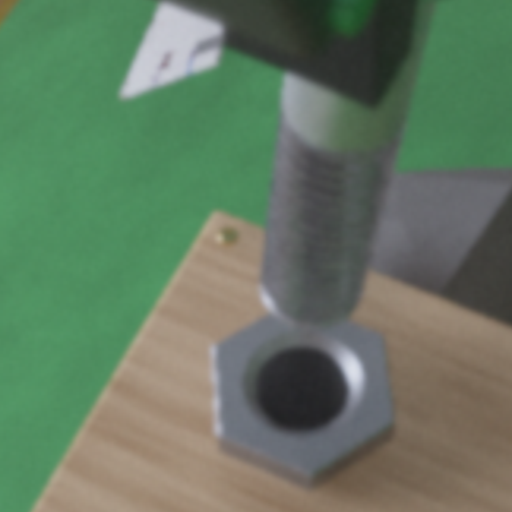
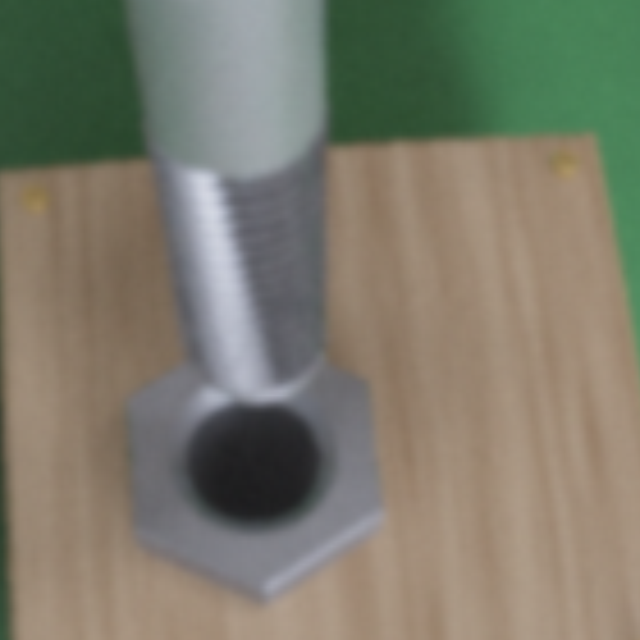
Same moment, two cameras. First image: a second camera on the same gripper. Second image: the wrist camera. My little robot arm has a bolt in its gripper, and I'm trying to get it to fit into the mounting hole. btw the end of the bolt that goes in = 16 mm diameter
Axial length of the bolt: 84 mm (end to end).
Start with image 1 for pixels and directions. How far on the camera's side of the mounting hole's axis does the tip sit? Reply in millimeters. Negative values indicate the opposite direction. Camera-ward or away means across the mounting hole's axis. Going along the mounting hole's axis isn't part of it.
0.4
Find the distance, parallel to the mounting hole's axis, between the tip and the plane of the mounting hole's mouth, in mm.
31.6 mm
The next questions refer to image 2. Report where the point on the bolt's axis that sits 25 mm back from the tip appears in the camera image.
[244, 213]
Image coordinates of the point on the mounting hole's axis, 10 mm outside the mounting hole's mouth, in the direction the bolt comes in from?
[253, 423]
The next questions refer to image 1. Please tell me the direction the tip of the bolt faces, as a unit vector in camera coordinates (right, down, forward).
[-0.09, 0.42, 0.90]
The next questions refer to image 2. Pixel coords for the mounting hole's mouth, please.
[253, 453]
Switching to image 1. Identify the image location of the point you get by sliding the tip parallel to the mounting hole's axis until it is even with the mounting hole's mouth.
[307, 385]
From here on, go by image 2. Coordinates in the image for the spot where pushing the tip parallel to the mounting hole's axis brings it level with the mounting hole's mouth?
[253, 446]
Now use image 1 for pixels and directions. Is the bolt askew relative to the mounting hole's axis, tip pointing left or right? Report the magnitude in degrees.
5° left
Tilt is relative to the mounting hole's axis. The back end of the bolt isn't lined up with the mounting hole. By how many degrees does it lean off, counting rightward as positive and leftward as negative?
+5°
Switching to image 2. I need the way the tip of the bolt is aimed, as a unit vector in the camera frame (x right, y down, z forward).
[0.14, 0.34, 0.93]
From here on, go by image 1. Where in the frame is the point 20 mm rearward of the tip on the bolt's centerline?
[325, 211]
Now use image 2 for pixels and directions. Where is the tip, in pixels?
[254, 339]
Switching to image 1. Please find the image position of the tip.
[311, 288]
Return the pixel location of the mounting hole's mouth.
[302, 382]
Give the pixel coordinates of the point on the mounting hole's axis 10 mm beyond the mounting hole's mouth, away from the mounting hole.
[303, 354]
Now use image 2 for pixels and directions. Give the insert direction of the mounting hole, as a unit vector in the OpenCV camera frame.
[0.10, 0.27, 0.96]
